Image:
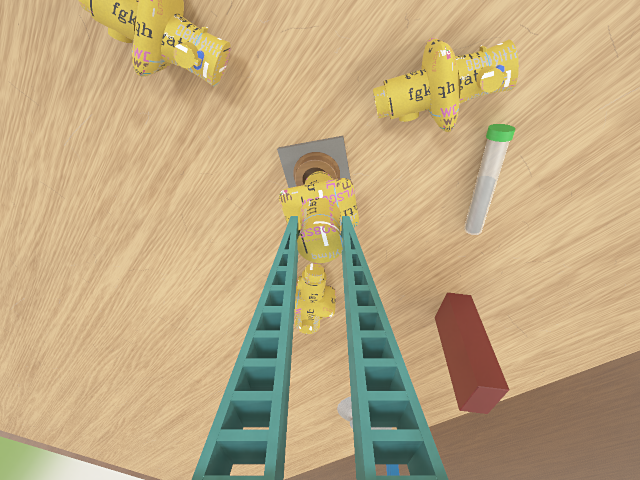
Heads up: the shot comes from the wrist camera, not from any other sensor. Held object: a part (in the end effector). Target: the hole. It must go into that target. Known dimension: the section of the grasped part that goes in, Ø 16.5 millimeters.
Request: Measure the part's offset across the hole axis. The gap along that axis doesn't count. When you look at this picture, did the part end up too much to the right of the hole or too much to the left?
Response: right
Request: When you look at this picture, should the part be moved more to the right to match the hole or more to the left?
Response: left
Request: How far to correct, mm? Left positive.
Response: 3.0 mm
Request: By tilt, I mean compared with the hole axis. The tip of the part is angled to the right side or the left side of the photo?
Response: It is angled to the left side.
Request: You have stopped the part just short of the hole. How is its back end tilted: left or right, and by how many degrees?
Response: Right, 4.1°
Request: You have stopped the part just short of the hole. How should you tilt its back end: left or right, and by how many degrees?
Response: Left, 4.1°
